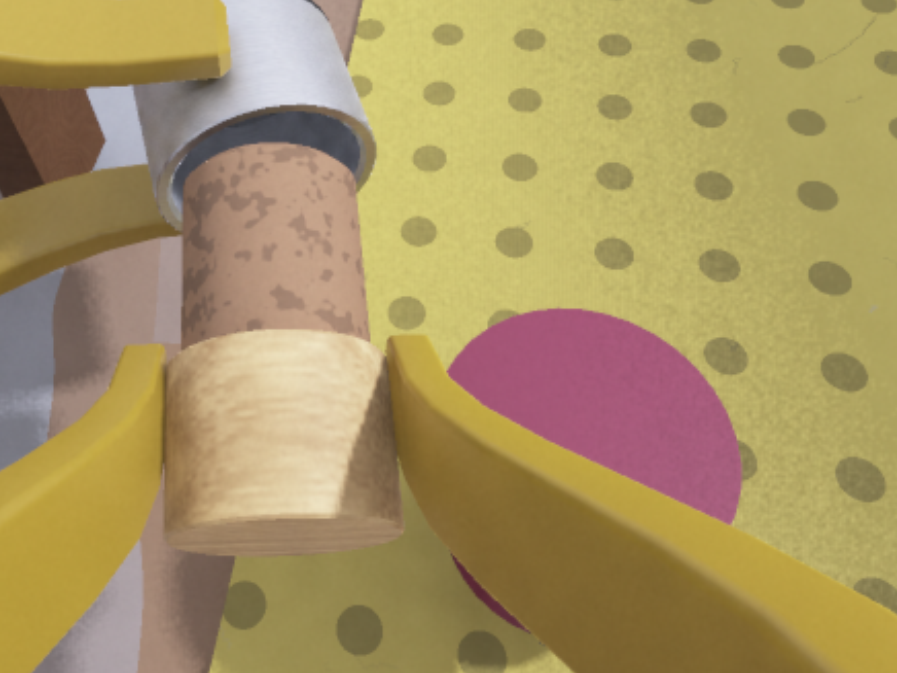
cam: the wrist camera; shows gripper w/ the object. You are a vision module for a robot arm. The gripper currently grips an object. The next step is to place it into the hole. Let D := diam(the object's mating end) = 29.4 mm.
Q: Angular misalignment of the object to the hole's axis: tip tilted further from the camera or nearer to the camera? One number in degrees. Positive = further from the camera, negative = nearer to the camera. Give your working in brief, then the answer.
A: If it were straight, the object would be seen about 55° from end-on
It's seen about 62° from end-on
Its tail end leans 62 - 55 = 7° further from the camera, so its tip points nearer to the camera
So: -7

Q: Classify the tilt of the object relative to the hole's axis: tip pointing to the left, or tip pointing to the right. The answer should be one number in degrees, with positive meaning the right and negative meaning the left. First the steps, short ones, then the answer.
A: Tip at (268, 180)
50 mm back along its center line: (281, 485)
If it were straight, that would be at (352, 463)
The difference has a component of 75.7 px to the left
At about 7.06 px/mm, that's 75.7 / 7.06 = 10.7 mm
Its tail end leans asin(10.7 / 50) = 12° that way, so its tip points to the right
So: +12

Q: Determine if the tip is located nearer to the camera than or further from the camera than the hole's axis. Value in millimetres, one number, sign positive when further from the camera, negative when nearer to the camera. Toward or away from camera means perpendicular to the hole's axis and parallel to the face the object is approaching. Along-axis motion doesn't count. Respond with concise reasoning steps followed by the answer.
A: Tip at (268, 180), hole at (268, 179)
Gap along the axis ≈ 4.7 mm
Pushed straight in, it lands at (262, 159)
Its miss has a component of 21.0 px nearer to the camera
Scale that way ≈ 3.32 px/mm
Offset = 21.0 / 3.32 = 6.3 mm
So: -6.3

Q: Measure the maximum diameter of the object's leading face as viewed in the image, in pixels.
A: 148

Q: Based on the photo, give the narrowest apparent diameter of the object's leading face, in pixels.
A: 71

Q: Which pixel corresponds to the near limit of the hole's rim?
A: (251, 121)

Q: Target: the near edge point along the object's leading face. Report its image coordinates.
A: (256, 143)

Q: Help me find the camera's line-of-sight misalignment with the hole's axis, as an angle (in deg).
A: 55

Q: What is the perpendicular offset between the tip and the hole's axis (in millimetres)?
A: 6.3
